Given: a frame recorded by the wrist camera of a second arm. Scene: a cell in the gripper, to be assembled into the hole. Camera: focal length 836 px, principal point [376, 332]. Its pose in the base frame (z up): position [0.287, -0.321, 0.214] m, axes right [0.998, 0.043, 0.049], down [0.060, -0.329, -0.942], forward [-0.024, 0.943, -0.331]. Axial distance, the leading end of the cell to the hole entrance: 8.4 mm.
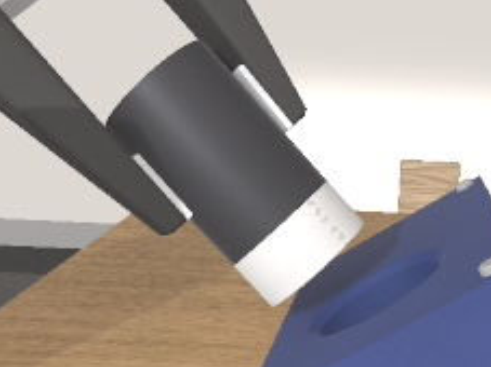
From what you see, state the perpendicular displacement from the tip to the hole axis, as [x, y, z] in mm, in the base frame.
[11.6, -23.5, 7.6]
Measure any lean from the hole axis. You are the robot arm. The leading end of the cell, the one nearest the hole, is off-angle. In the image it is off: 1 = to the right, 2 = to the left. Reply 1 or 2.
1
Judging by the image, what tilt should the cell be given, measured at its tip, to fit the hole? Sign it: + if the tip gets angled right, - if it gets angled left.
-11°
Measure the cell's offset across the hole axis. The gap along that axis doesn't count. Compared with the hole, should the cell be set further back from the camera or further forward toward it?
Further forward
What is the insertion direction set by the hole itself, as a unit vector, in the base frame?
[0.55, 0.00, -0.84]
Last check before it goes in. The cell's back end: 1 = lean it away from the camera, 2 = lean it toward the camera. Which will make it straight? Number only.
2
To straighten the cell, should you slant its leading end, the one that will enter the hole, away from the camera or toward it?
away
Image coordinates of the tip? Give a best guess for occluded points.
[318, 265]
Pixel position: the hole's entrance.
[375, 291]
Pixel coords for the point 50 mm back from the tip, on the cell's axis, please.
[184, 118]
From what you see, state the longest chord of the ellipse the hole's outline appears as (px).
142 px
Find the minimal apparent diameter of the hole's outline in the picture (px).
32 px
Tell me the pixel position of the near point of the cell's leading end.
[320, 271]
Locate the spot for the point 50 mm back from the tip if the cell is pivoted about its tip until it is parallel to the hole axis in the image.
[213, 96]
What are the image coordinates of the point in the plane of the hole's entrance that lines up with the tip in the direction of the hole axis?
[335, 291]
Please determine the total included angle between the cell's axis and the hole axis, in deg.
11 degrees
